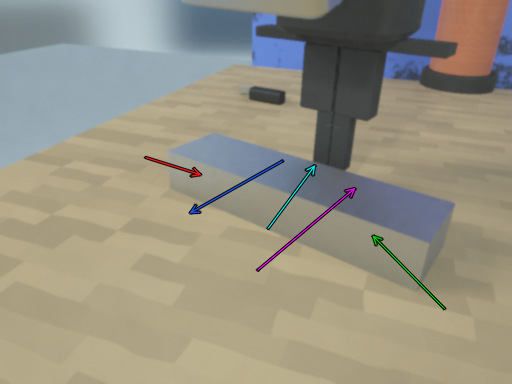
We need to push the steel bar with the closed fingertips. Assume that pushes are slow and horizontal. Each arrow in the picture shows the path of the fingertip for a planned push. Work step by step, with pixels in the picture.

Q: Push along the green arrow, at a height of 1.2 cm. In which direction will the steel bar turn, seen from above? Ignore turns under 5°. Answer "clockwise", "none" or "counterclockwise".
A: Center of mass: (293, 195)
Path: (444, 308) to (373, 236)
Looking along the push, its line passes 2.3 cm right of the center of mass.
Pushing on the right turns it counterclockwise.
Answer: counterclockwise
